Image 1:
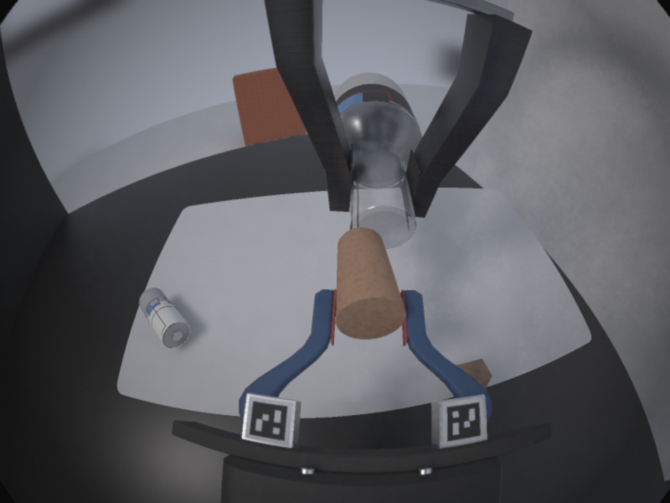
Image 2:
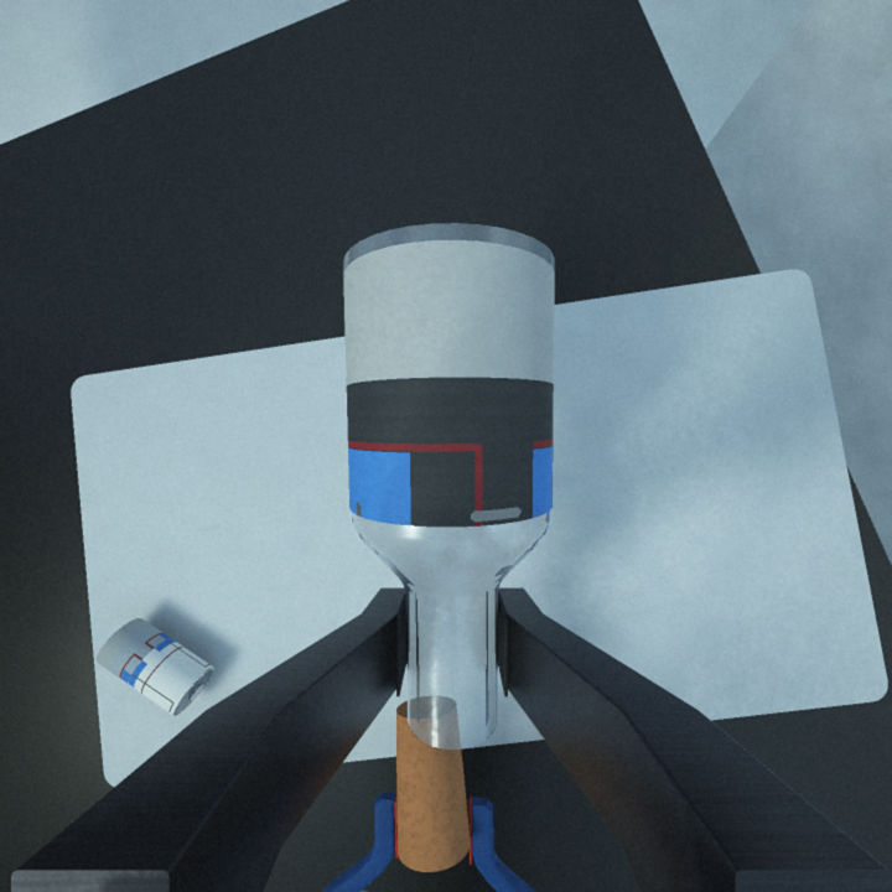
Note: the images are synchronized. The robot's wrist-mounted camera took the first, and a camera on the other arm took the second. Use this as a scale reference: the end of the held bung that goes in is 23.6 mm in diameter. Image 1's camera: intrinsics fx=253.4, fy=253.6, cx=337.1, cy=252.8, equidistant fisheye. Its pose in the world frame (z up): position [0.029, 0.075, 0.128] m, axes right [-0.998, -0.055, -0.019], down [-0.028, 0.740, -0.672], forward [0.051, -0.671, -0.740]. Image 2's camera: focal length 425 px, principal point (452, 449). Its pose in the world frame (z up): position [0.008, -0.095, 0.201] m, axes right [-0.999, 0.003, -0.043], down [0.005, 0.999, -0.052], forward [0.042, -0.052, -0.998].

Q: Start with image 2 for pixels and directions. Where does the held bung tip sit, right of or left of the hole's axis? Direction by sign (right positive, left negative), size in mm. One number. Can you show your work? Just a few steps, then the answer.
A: Tip at (426, 706), hole at (452, 715)
Gap along the axis ≈ 3.4 mm
Pushed straight in, it lands at (426, 697)
Its miss has a component of 26.3 px left
Scale that way ≈ 2.82 px/mm
Offset = 26.3 / 2.82 = 9.3 mm
Answer: -9.3

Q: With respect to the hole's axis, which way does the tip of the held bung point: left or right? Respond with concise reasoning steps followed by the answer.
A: Tip at (426, 706)
30 mm back along its center line: (431, 800)
If it were straight, that would be at (427, 783)
The difference has a component of 4.7 px right
At about 2.77 px/mm, that's 4.7 / 2.77 = 1.7 mm
Its tail end leans asin(1.7 / 30) = 3° that way, so its tip points left
Answer: Left

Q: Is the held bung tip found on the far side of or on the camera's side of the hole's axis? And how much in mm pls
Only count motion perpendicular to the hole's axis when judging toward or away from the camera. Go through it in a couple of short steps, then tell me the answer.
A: Image 2: tip at (426, 706), hole at (452, 715)
Image 1: tip at (360, 246), hole at (383, 229)
Let g be the gap along the axis, d the offset away from image 2's camera, and s the offset to the right in image 2
s ≈ -9.3 mm
In image 2 it looks -2.9 mm out along the axis: 0.81 g - 0.59 d - 0.02 s = -2.9
In image 1 it looks 7.3 mm out along the axis: 0.76 g + 0.63 d + 0.16 s = 7.3
Solving: g = 3.4 mm, d = 9.9 mm
Answer: Far side, 9.9 mm

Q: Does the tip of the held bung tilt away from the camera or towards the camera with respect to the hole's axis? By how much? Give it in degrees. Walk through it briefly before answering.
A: Tip at (426, 706)
30 mm back along its center line: (431, 800)
If it were straight, that would be at (427, 783)
The difference has a component of 20.6 px towards the camera
At about 2.41 px/mm, that's 20.6 / 2.41 = 8.5 mm
Its tail end leans asin(8.5 / 30) = 16° that way, so its tip points away from the camera
Answer: Away, 16°
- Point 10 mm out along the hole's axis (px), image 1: (384, 247)
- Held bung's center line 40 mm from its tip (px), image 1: (370, 313)
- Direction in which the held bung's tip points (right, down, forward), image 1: [-0.02, -0.62, 0.78]
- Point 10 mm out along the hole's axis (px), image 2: (453, 743)
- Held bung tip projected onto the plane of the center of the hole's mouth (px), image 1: (360, 241)

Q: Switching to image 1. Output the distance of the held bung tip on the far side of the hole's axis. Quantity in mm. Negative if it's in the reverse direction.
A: 8.0

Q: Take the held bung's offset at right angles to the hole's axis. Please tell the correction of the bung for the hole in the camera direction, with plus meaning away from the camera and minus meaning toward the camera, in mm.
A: -8.0 mm
